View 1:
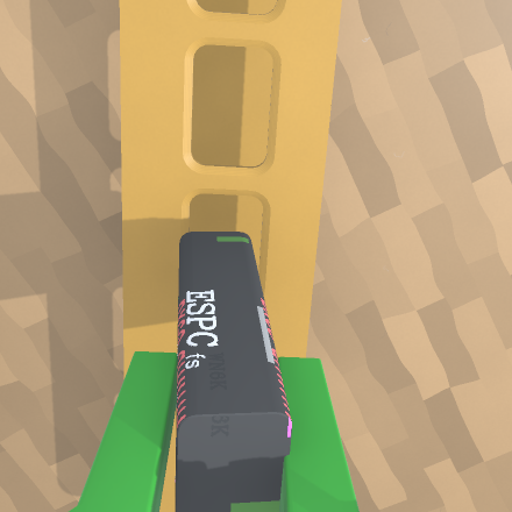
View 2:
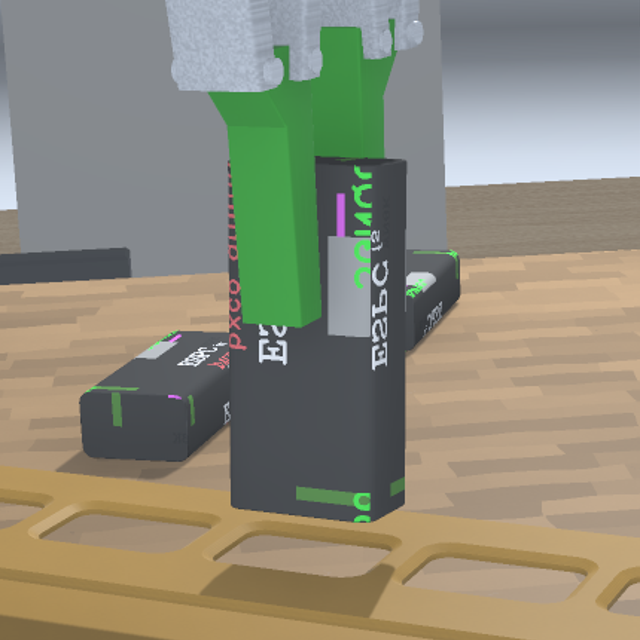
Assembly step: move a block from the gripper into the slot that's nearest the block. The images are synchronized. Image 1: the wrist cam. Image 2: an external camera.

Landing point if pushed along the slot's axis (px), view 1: (215,265)
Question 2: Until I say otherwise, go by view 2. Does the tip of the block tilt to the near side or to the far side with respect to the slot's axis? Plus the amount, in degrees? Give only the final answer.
5.1° to the near side
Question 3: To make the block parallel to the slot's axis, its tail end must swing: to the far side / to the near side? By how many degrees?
5.1° to the near side
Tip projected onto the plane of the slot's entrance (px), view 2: (320,554)
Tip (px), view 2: (317,505)
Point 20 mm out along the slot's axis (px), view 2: (297,449)
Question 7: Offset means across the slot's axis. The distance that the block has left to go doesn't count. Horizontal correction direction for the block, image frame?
left
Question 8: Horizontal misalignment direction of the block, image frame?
right
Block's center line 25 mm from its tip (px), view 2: (317,375)
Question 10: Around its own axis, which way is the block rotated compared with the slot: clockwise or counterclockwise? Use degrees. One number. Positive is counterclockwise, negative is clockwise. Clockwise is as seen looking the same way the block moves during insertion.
0.0
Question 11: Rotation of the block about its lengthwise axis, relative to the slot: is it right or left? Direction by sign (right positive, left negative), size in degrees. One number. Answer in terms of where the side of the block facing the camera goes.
0.0
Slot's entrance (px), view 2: (302,547)
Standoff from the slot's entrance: 10.0 mm
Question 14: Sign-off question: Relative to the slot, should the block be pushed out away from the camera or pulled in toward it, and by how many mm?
Out away from the camera, 4.1 mm
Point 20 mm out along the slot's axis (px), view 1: (221,287)
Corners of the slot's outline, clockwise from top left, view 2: (204,556), (253,522), (398,539), (355,575)
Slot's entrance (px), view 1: (224,249)
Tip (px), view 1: (213,283)
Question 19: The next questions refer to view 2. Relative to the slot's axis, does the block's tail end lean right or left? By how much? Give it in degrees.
2.6° right
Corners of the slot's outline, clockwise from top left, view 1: (189,194), (264,198), (257,301), (186,298)
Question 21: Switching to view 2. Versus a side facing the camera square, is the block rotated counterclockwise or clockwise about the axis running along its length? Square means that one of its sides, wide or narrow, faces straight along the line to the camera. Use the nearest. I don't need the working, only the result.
Clockwise
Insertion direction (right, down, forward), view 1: [-0.03, -0.33, 0.94]
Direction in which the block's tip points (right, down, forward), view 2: [-0.01, 0.99, 0.14]
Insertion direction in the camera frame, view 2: [0.03, 0.97, 0.23]
